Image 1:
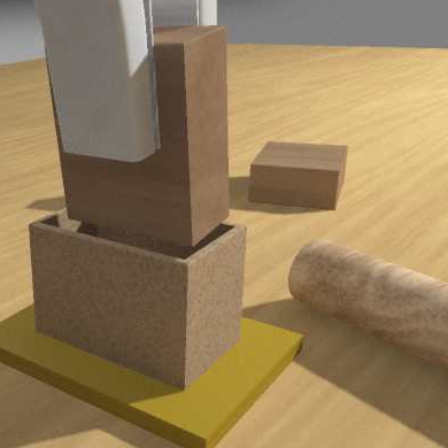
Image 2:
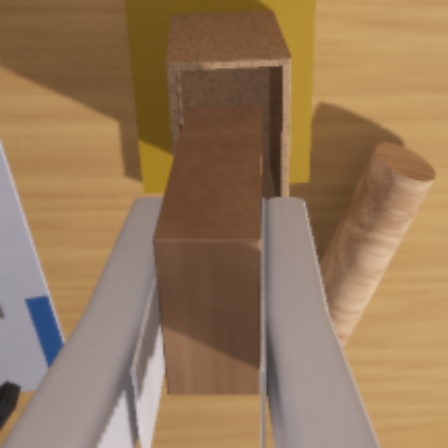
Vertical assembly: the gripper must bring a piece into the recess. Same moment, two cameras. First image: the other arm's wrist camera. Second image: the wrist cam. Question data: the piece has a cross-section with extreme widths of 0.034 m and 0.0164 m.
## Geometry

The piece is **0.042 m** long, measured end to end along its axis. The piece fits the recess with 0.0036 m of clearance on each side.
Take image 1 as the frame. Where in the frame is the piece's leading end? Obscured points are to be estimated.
(145, 218)
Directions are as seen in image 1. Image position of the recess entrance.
(134, 224)
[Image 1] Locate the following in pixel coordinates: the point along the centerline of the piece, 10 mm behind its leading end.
(142, 179)
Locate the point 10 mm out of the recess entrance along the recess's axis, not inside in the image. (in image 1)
(134, 184)
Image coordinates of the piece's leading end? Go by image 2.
(226, 171)
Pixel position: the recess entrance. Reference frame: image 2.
(231, 148)
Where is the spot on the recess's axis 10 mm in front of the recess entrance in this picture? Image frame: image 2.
(234, 174)
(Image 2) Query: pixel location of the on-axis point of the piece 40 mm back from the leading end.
(211, 312)
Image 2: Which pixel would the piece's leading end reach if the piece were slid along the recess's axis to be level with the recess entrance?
(225, 164)
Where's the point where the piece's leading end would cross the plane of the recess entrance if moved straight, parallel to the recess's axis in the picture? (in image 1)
(145, 229)
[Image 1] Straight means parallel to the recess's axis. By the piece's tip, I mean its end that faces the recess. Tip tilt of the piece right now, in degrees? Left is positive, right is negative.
-4.2°
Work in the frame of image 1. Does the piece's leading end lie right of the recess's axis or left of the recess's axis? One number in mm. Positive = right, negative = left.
3
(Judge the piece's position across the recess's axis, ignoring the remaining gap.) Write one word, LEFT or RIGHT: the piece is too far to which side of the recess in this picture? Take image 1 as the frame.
RIGHT
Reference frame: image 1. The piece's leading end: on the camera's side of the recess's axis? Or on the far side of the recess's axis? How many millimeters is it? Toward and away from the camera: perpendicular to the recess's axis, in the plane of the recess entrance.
camera's side, 4 mm
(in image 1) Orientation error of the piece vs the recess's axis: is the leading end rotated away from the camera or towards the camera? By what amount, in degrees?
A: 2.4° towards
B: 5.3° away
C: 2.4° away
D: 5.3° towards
B
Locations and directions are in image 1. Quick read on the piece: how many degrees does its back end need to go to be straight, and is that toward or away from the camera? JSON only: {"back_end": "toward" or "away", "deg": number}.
{"back_end": "away", "deg": 5.3}
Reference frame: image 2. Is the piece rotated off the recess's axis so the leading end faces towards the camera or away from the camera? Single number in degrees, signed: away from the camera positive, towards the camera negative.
1.0
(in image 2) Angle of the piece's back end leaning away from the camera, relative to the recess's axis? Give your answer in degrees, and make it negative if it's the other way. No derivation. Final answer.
-1.0
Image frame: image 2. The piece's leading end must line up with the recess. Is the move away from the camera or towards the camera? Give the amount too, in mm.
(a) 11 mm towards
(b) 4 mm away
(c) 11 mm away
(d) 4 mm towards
d
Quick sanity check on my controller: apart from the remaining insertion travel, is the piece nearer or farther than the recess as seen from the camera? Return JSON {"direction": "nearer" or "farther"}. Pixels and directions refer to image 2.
{"direction": "farther"}
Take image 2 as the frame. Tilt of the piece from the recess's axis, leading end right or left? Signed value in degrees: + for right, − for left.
6.7
